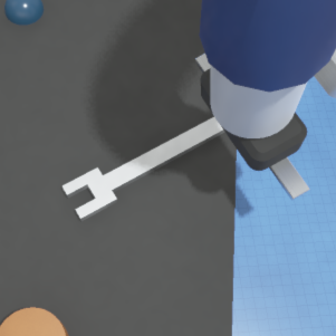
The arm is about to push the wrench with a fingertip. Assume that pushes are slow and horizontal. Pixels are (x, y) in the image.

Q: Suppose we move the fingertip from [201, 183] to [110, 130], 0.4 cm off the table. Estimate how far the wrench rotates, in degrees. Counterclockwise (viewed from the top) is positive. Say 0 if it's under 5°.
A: 29
